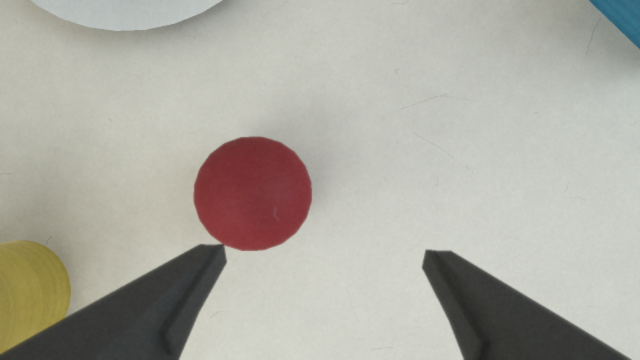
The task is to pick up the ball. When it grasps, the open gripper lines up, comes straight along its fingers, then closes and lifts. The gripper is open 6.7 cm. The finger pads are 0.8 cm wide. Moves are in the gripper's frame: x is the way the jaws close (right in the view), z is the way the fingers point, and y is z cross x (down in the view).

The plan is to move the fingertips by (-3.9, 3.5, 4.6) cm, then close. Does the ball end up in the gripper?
No

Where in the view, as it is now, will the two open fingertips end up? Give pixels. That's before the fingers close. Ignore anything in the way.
(198, 248) and (314, 251)
